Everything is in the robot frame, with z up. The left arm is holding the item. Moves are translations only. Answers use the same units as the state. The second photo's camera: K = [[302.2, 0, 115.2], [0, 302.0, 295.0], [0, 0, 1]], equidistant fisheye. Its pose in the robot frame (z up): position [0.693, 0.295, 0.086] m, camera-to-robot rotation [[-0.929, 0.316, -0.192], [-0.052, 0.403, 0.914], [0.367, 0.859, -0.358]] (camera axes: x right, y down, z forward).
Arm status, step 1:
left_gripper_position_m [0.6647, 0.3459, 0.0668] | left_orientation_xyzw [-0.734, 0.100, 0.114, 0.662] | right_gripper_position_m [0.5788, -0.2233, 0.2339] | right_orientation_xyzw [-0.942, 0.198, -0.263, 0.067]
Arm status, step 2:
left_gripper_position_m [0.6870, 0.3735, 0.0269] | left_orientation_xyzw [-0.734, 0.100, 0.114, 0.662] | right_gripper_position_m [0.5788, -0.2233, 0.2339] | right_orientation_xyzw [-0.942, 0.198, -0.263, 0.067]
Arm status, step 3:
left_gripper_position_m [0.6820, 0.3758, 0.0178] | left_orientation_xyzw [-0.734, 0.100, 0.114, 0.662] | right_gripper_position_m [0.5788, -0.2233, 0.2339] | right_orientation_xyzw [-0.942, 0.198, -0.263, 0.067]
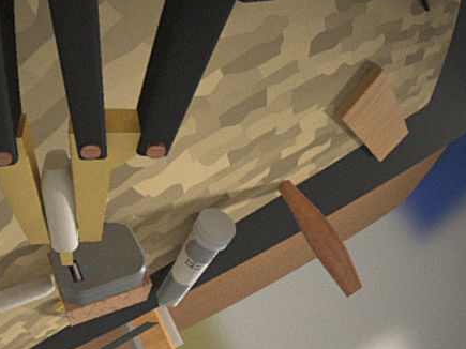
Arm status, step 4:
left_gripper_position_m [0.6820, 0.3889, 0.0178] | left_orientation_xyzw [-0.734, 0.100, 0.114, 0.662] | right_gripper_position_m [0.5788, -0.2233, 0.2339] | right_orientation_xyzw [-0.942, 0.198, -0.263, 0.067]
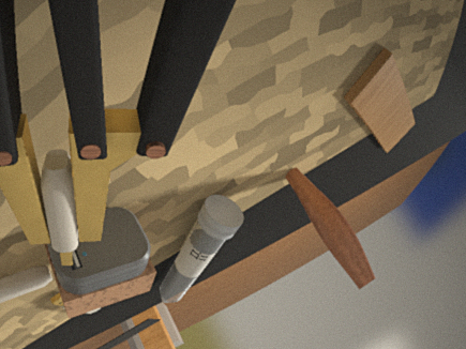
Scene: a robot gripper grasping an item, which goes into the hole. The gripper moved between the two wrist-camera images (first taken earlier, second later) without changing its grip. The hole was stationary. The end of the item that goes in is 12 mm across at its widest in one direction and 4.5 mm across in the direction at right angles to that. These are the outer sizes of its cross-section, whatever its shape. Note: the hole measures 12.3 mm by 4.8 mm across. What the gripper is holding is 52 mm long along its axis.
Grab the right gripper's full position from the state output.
[0.5788, -0.2233, 0.2339]
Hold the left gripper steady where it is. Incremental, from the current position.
[0.0000, 0.0000, 0.0000]
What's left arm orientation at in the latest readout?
[-0.734, 0.100, 0.114, 0.662]
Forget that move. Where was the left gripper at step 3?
[0.6820, 0.3758, 0.0178]
